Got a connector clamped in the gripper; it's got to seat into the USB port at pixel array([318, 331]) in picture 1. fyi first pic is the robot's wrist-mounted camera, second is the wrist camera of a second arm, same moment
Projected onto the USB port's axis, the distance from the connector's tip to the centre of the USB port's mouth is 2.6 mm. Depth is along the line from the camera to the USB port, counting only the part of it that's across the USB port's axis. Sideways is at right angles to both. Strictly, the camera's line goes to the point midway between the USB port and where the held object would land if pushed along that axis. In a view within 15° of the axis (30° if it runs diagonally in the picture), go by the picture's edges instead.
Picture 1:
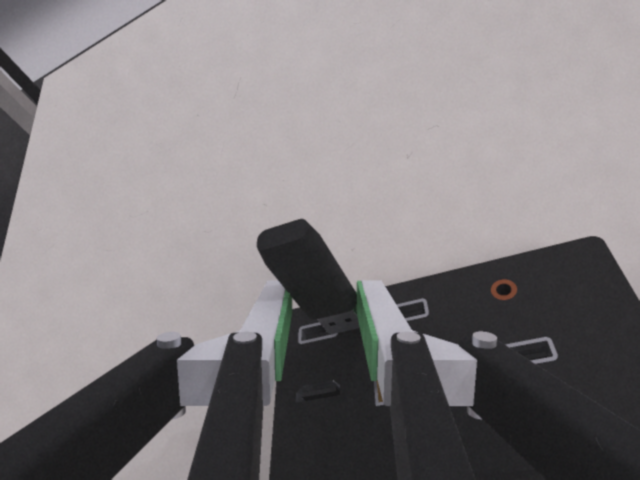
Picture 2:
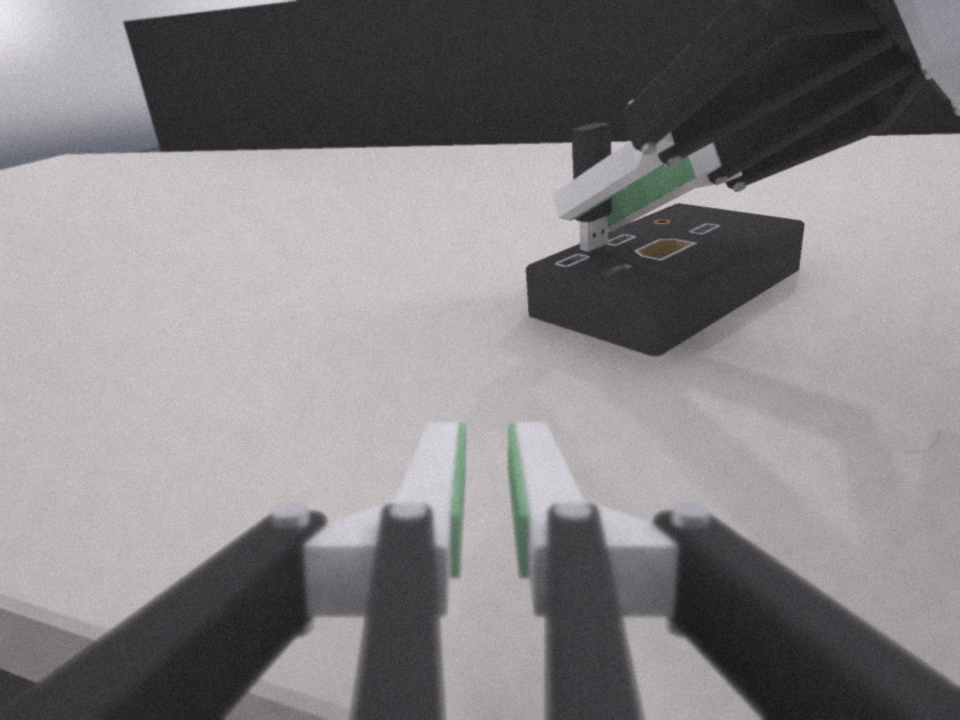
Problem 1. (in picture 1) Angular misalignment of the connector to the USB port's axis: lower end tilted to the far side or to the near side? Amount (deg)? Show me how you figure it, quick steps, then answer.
If it were straight, the connector would be seen about 37° from end-on
It's seen about 37° from end-on
Its top leans 37 - 37 = 0°
Answer: 0°
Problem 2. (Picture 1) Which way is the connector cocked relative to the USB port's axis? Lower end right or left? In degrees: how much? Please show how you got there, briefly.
Lower end at [346, 325]
30 mm back along its center line: [307, 269]
If it were straight, that would be at [307, 270]
The difference has a component of 0.6 px left
At about 3.66 px/mm, that's 0.6 / 3.66 = 0.2 mm
Its top leans asin(0.2 / 30) = 0° that way
Answer: 0°
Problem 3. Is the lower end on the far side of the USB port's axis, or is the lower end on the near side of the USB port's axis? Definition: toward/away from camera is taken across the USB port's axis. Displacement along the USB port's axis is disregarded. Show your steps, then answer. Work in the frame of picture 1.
Picture 1: lower end at [346, 325], USB port at [318, 331]
Picture 2: lower end at [594, 246], USB port at [572, 260]
Let g be the gap along the axis, d the offset away from picture 1's camera, and s the offset to the right in picture 1
s ≈ 8.6 mm
In picture 1 it looks -4.3 mm out along the axis: 0.62 g + 0.78 d - 0.04 s = -4.3
In picture 2 it looks 4.8 mm out along the axis: 0.94 g + 0.06 d + 0.32 s = 4.8
Solving: g = 2.6 mm, d = -7.2 mm
Answer: near side
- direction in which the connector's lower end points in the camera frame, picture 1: [0.40, 0.63, 0.67]
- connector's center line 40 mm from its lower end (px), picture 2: [591, 141]
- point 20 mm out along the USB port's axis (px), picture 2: [570, 209]
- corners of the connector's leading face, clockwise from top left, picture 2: [579, 250], [599, 241], [608, 243], [588, 252]
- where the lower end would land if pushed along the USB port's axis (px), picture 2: [594, 253]
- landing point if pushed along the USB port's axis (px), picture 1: [349, 329]
